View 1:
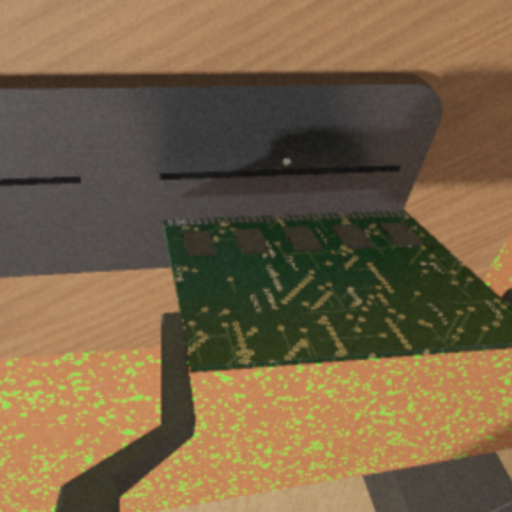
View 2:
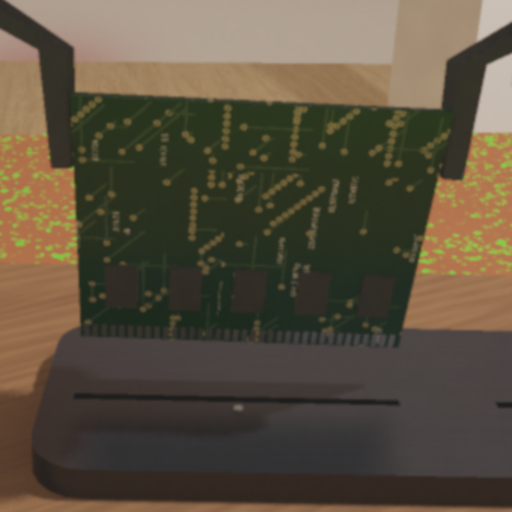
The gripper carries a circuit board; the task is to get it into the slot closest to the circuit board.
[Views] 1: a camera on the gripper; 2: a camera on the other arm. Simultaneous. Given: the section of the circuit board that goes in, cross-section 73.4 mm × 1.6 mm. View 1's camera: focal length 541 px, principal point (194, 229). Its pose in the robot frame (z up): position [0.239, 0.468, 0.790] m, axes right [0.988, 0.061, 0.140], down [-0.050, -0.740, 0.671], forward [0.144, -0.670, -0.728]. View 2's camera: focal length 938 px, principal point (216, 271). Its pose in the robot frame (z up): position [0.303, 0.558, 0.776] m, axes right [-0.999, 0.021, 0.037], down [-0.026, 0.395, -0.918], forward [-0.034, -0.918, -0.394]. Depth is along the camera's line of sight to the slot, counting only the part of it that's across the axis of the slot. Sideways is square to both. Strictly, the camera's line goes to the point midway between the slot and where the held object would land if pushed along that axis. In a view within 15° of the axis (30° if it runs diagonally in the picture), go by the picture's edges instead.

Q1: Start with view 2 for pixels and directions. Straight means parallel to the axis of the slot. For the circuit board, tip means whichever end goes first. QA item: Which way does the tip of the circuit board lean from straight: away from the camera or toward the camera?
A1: The tip leans 15° away from the camera.
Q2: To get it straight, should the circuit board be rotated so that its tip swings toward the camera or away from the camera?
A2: Toward the camera
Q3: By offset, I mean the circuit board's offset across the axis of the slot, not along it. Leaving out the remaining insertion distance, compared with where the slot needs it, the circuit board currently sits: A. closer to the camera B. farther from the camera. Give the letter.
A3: B
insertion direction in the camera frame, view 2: [-0.04, 0.92, 0.39]
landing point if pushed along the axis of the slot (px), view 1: (278, 193)
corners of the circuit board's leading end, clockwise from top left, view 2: (88, 332), (390, 343), (391, 348), (87, 337)
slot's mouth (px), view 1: (284, 172)
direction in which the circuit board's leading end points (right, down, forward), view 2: [-0.06, 0.79, 0.61]
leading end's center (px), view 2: (240, 340)
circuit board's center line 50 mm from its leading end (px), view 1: (354, 320)
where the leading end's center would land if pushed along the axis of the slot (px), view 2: (238, 381)
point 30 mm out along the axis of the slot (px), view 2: (244, 278)
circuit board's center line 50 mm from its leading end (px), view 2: (258, 153)
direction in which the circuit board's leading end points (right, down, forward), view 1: [-0.14, -0.46, 0.88]
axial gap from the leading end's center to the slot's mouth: 10.9 mm
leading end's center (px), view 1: (287, 216)
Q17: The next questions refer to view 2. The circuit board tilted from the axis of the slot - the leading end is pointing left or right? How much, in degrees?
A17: left, 2°
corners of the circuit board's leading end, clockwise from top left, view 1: (168, 219), (400, 210), (399, 214), (168, 224)
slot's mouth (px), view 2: (237, 399)
